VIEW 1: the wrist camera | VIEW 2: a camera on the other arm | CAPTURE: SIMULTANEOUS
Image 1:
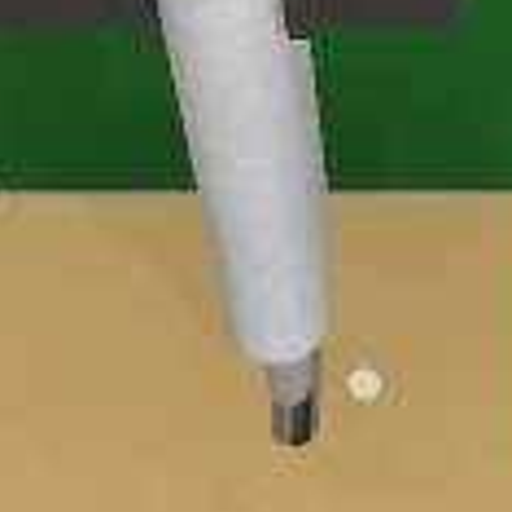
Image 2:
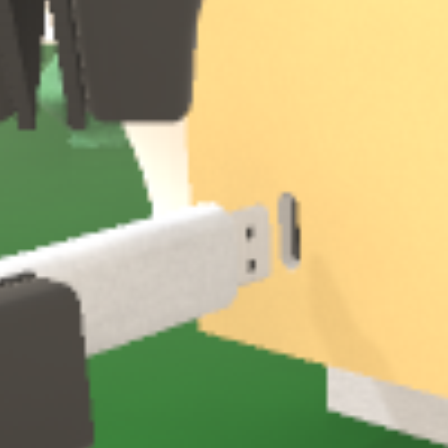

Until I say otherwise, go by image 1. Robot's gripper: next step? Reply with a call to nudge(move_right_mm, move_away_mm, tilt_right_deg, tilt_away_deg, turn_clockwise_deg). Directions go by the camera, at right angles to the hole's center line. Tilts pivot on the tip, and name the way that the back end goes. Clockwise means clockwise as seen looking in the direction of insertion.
nudge(-0.1, -0.2, 0, 0, 0)
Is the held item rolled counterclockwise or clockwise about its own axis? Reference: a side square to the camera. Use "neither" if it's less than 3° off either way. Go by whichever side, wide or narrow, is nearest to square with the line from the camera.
clockwise
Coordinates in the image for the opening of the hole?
[296, 386]
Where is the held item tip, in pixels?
[291, 349]
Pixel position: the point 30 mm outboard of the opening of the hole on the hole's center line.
[245, 71]
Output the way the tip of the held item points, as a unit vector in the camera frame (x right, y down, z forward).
[0.00, 0.46, 0.89]
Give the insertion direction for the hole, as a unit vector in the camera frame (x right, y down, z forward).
[0.00, 0.46, 0.89]
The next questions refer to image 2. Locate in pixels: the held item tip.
[263, 241]
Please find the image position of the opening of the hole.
[289, 231]
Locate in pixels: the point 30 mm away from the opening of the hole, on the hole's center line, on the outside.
[80, 296]
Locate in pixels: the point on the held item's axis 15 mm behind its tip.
[163, 272]
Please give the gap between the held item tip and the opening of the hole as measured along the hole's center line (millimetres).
4.1 mm
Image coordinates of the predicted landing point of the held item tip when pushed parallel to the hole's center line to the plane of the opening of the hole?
[289, 233]
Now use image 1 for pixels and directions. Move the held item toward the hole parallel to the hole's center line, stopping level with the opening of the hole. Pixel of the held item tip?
[297, 383]
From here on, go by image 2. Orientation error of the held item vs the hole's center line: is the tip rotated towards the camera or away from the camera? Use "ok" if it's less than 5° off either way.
ok
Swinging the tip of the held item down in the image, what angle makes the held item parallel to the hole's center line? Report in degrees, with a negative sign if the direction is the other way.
0
